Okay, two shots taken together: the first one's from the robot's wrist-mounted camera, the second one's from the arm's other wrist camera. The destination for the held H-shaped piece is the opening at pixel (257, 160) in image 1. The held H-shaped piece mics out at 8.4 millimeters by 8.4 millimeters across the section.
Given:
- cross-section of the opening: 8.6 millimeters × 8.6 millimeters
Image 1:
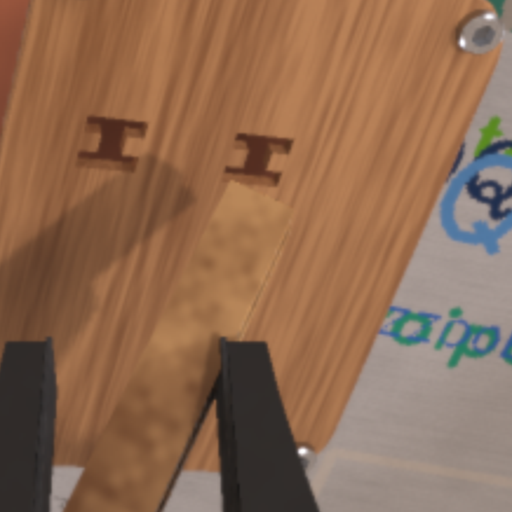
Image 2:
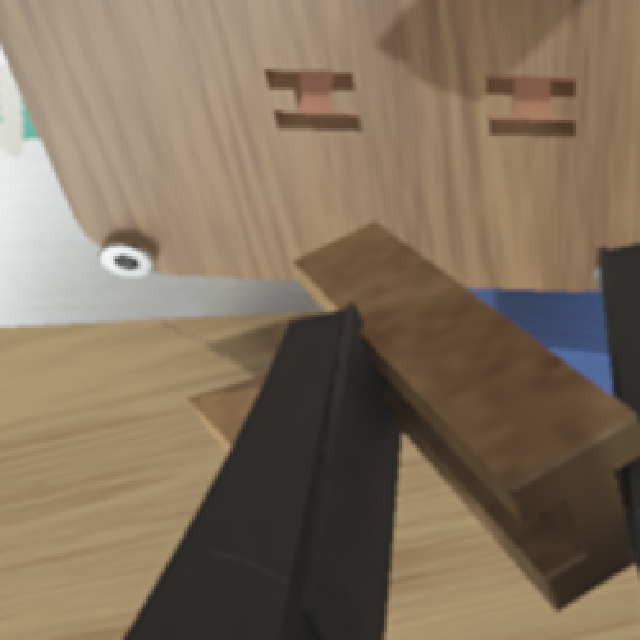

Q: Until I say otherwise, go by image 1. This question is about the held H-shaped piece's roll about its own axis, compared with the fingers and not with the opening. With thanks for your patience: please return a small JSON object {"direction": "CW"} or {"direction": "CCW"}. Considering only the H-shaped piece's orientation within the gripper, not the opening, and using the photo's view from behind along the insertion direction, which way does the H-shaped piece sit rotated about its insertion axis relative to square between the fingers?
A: {"direction": "CCW"}
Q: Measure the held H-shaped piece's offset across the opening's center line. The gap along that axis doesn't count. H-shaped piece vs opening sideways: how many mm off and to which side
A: 1.7 mm, left
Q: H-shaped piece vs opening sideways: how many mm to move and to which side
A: 1.7 mm, right
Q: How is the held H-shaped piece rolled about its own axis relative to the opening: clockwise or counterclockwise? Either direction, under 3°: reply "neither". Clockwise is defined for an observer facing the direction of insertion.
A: Counterclockwise
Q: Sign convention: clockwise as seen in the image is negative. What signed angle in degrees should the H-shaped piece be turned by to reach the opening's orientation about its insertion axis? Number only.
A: -11.9
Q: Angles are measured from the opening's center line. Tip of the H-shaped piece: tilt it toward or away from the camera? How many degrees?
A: Away, 17.7°
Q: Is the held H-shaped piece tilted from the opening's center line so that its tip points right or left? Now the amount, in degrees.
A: 43.6° right
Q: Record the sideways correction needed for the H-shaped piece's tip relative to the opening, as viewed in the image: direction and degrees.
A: Left, 43.6°
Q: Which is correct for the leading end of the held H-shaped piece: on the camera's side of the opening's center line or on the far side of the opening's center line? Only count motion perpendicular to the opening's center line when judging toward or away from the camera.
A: Camera's side
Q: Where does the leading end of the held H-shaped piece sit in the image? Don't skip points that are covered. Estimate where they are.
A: (261, 206)
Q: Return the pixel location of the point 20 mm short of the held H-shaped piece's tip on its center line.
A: (190, 354)
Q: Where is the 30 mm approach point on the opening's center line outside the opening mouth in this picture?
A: (321, 319)
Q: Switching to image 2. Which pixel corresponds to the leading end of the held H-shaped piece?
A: (349, 280)
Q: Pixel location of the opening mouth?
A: (314, 101)
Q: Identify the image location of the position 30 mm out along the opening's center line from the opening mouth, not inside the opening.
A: (250, 368)
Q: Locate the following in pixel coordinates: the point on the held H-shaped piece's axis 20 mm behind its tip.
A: (421, 348)
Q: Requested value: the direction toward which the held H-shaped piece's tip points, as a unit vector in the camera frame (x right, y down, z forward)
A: [-0.38, -0.10, 0.92]
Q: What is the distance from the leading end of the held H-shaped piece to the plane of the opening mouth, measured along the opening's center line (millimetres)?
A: 17.2
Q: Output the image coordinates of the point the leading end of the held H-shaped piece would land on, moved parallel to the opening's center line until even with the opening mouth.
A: (375, 139)
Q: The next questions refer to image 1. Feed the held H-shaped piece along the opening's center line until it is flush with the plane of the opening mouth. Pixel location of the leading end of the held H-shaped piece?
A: (230, 125)
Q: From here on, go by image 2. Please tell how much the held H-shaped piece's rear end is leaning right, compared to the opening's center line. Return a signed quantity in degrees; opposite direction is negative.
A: 17.3
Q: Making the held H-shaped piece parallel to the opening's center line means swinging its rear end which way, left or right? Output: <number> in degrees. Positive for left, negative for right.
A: 17.3
